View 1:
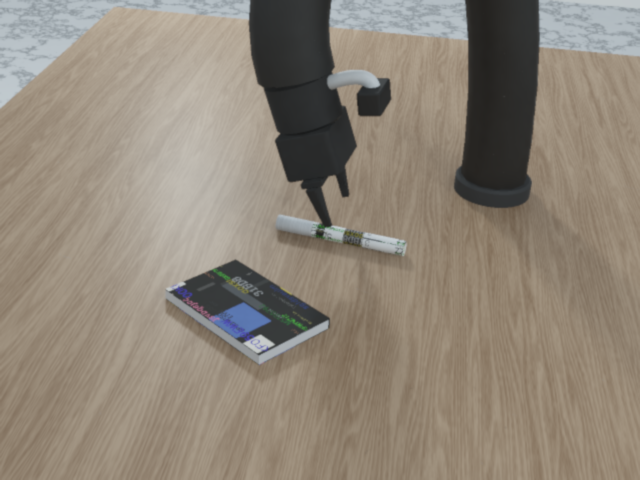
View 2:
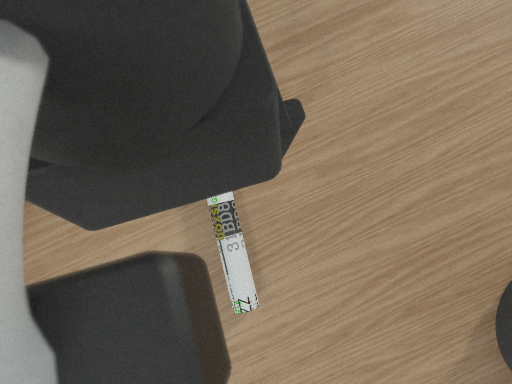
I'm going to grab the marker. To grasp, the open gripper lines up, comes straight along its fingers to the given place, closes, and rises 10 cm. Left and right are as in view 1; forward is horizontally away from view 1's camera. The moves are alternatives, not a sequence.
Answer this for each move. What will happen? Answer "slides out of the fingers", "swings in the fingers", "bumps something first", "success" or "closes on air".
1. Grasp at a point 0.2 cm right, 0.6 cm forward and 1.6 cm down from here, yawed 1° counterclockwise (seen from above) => closes on air
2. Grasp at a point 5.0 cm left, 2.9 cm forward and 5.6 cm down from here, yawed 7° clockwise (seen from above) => bumps something first
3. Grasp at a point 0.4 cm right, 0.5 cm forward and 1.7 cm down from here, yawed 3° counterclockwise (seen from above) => closes on air
